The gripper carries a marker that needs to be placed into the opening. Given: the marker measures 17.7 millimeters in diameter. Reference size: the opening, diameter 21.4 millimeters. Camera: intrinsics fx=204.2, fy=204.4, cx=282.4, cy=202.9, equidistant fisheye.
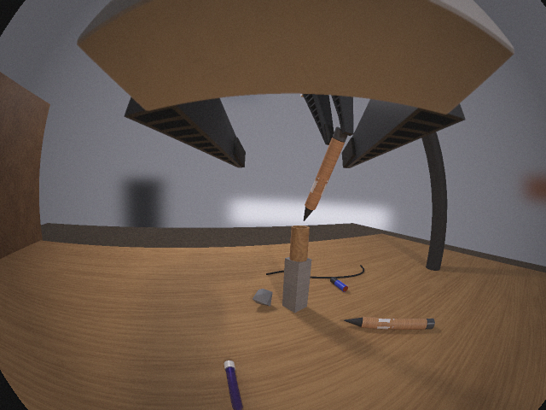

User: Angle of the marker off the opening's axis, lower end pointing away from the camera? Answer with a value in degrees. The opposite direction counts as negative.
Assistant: 27
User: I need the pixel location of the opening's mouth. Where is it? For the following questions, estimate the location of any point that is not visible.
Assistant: (300, 227)
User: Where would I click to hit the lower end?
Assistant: (303, 220)
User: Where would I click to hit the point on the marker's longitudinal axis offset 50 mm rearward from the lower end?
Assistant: (315, 194)
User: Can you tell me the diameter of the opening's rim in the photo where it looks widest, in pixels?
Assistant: 14 px
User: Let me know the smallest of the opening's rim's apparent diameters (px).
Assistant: 2 px
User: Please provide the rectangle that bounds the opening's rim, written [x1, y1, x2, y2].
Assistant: [293, 225, 307, 228]
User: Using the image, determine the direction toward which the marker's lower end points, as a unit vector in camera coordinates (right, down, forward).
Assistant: [-0.29, 0.81, 0.52]
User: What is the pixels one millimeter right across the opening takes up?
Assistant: 0.6
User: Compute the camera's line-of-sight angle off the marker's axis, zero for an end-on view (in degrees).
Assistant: 56°
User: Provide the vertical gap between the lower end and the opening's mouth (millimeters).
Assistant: 9.8 mm
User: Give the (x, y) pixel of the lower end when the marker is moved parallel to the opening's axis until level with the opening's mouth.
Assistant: (303, 227)
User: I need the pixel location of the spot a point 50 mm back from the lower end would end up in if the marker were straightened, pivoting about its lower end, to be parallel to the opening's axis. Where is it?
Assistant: (305, 188)
